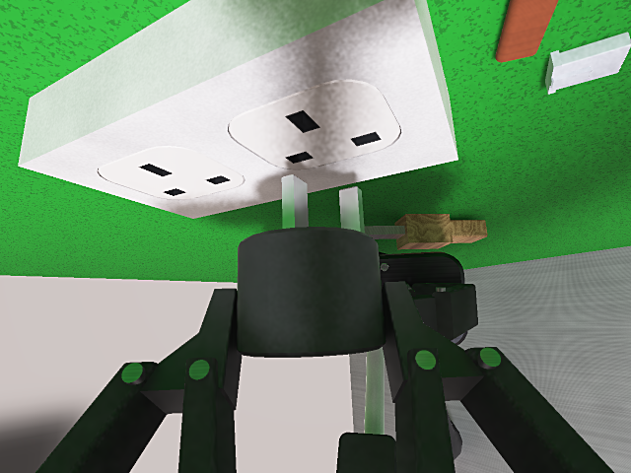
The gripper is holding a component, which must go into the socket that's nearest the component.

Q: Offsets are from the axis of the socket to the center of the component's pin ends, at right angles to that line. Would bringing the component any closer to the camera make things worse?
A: No

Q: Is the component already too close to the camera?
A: No

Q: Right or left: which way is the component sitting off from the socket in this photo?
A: left

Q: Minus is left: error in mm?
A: -4 mm
